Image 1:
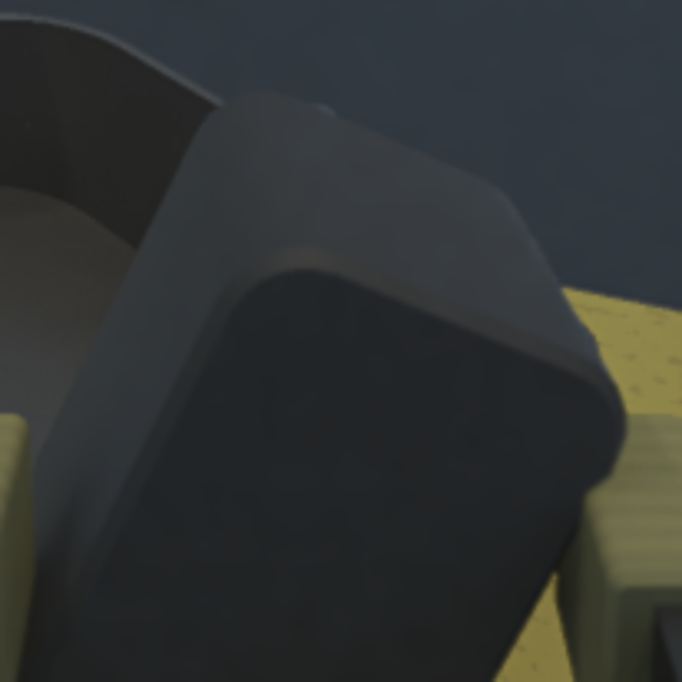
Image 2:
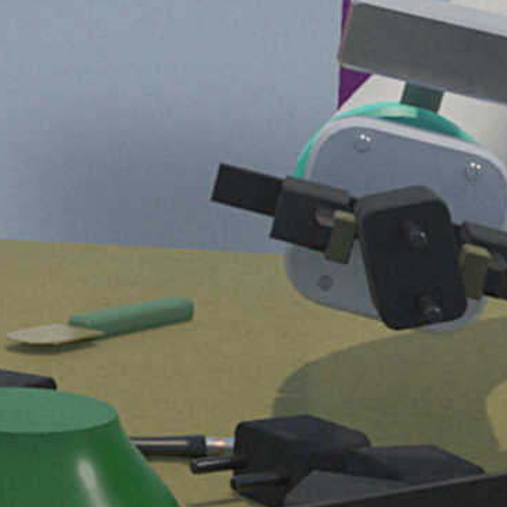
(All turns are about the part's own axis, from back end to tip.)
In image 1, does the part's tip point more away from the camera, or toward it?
Away

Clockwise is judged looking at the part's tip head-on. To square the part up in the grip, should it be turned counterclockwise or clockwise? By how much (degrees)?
26° clockwise

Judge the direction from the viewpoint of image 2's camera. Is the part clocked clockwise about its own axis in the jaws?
No

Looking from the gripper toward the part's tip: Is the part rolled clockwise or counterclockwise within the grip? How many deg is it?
26° clockwise
